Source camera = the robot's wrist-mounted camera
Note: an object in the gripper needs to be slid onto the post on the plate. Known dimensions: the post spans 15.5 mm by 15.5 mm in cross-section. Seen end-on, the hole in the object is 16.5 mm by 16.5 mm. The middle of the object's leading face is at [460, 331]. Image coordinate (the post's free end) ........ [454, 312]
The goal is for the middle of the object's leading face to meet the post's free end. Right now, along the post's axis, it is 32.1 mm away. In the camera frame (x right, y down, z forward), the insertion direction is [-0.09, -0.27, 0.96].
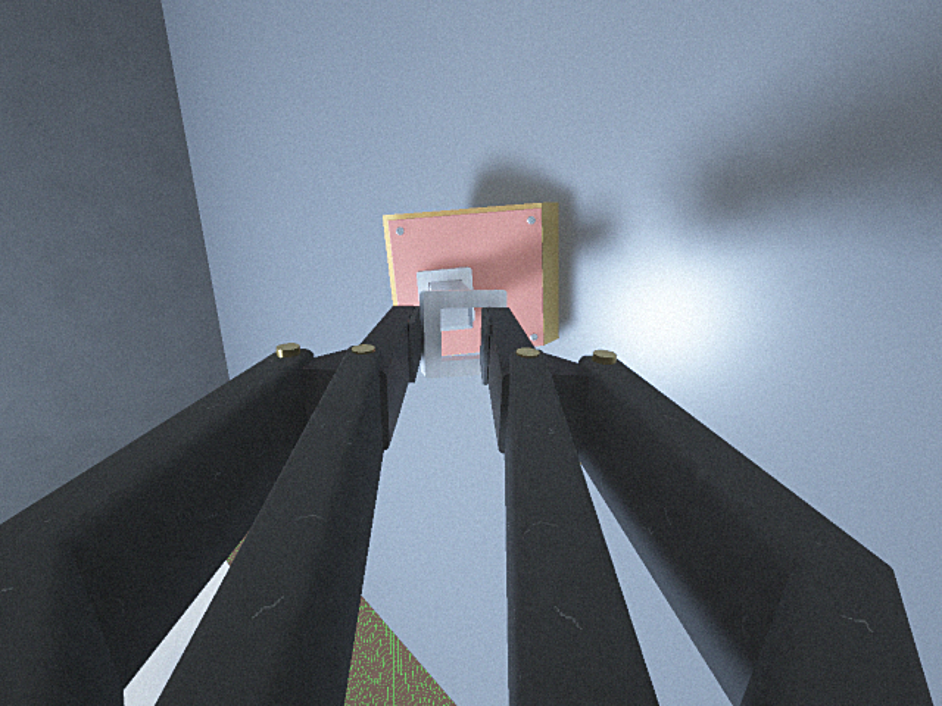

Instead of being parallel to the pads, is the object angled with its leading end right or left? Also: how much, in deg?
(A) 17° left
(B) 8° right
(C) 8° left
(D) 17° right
A
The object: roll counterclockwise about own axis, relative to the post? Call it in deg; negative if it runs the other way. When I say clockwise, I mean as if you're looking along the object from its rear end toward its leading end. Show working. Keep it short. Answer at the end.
Across its leading end, its midline runs from [460, 289] to [460, 371]
Matched to the post, that would run from [456, 290] to [464, 370]
So it's rolled about 5° clockwise
=> -5
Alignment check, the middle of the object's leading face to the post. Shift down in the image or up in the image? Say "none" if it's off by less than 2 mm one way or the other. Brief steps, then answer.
Leading end at [460, 331], post at [454, 312]
Gap along the axis ≈ 32.1 mm
Pushed straight on, it lands at [451, 312]
Its miss has a component of 0.1 px down in the image
Scale that way ≈ 2.42 px/mm
Offset = 0.1 / 2.42 = 0.0 mm
=> none
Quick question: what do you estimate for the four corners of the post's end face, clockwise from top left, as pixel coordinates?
[438, 299], [467, 297], [469, 325], [441, 327]
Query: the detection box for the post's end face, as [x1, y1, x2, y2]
[438, 297, 469, 327]
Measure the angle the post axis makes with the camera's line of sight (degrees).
12°
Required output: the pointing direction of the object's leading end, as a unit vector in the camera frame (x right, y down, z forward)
[-0.26, -0.17, 0.95]
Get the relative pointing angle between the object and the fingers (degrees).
19°
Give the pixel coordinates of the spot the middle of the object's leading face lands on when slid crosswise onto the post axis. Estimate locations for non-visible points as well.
[463, 331]
